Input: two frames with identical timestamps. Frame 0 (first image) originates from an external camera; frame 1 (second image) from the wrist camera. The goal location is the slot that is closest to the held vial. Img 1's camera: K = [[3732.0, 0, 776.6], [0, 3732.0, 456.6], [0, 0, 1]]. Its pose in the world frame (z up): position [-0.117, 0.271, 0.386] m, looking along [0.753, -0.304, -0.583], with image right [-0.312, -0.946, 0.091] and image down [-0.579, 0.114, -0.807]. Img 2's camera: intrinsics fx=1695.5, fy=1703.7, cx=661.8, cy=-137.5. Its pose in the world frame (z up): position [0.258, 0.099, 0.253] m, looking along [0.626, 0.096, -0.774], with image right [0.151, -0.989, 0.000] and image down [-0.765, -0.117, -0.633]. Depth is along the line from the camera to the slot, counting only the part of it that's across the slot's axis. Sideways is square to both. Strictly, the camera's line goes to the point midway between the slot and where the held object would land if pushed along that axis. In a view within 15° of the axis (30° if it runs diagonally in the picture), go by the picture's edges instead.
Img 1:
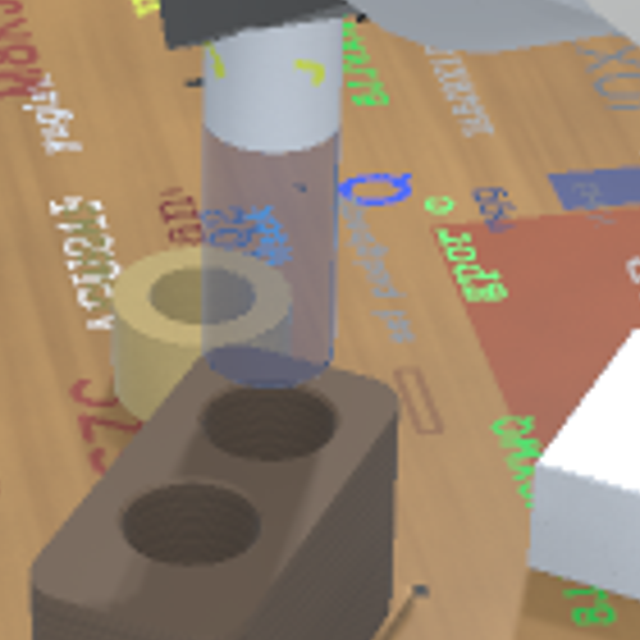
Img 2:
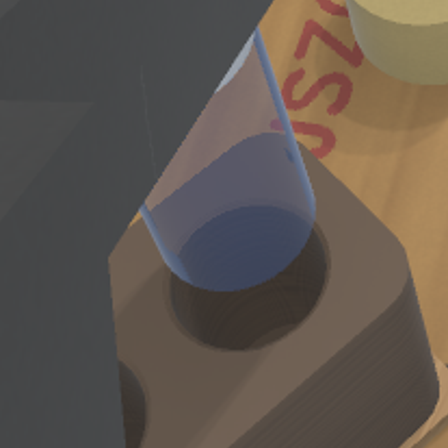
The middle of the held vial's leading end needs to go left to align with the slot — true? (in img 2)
yes
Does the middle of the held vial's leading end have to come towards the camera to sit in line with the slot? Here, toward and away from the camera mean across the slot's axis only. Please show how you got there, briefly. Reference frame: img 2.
Img 2: bottom at (237, 221), slot at (247, 273)
Img 1: bottom at (268, 354), slot at (269, 419)
Let g be the gap along the axis, d the offset away from img 2's camera, and s the offset to the right in img 2
s ≈ 1.4 mm
In img 2 it looks 6.4 mm out along the axis: 0.48 g + 0.88 d - 0.01 s = 6.4
In img 1 it looks 9.9 mm out along the axis: 0.81 g + 0.38 d + 0.44 s = 9.9
Solving: g = 10.8 mm, d = 1.4 mm
So: yes
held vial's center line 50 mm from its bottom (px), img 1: (272, 74)
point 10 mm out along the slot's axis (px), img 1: (269, 366)
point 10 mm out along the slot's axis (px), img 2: (232, 237)
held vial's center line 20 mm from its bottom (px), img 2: (205, 142)
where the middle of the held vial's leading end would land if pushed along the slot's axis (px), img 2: (253, 259)
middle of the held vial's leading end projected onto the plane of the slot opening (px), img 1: (268, 411)
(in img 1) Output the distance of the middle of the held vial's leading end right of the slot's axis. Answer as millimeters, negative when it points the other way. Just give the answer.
-0.2
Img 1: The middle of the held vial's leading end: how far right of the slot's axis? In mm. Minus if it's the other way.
-0.2
